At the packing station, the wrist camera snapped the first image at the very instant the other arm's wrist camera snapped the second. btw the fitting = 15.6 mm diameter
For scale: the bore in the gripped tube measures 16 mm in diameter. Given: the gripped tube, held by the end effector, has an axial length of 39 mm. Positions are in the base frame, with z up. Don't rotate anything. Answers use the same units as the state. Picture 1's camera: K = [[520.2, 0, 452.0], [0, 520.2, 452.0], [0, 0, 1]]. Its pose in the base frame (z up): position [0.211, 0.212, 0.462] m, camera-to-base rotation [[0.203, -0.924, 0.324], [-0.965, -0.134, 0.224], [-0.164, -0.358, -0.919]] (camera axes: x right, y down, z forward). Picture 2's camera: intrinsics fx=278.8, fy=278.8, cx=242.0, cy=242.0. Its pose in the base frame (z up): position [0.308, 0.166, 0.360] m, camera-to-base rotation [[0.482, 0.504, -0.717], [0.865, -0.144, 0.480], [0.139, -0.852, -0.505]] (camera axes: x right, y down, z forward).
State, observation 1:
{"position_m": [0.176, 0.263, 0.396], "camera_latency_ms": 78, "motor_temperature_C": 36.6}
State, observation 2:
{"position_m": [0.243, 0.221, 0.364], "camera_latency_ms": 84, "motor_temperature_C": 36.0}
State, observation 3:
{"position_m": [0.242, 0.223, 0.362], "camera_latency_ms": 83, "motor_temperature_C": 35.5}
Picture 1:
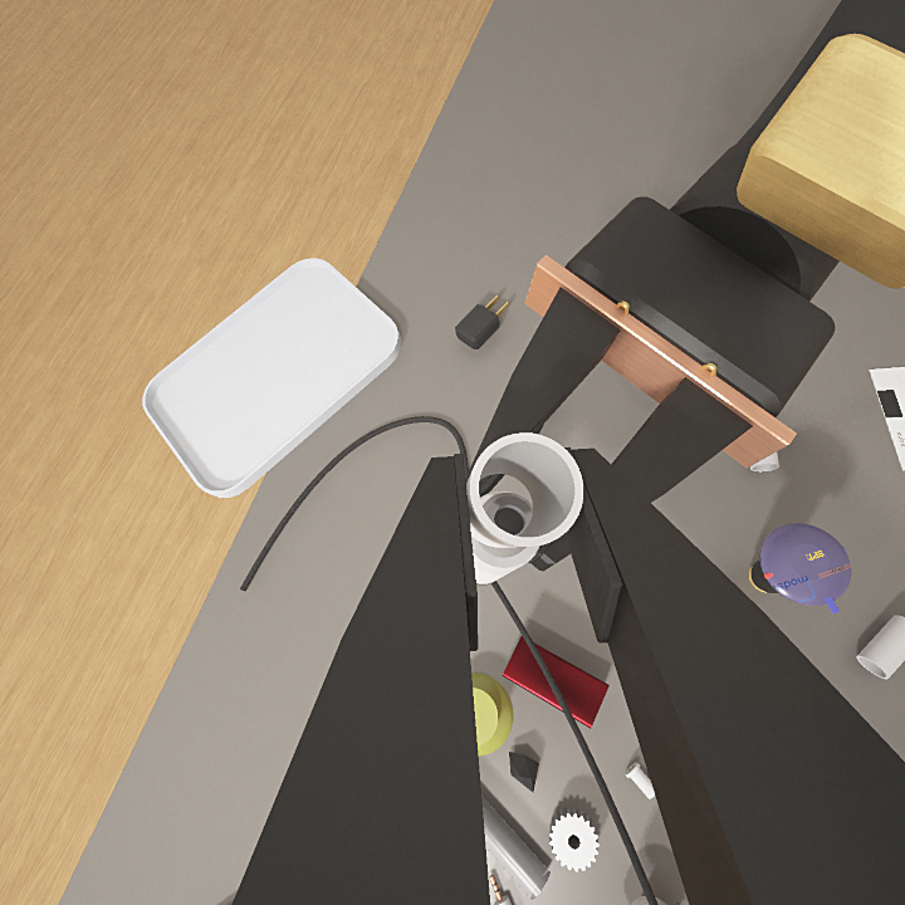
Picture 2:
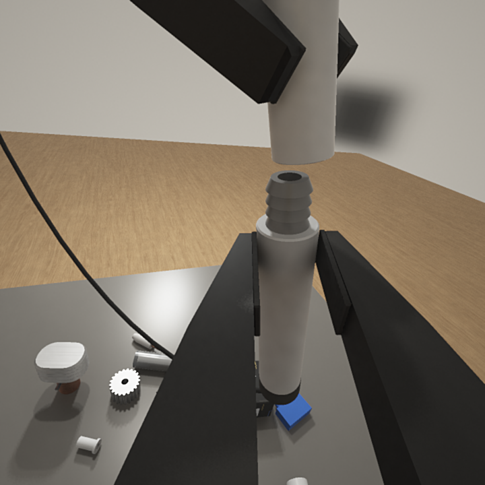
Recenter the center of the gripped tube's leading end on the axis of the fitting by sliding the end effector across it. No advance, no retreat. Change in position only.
[-0.001, -0.003, -0.001]
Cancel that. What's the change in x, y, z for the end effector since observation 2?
[-0.001, 0.002, -0.002]
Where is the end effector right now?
[0.242, 0.223, 0.362]
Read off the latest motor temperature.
35.5 C
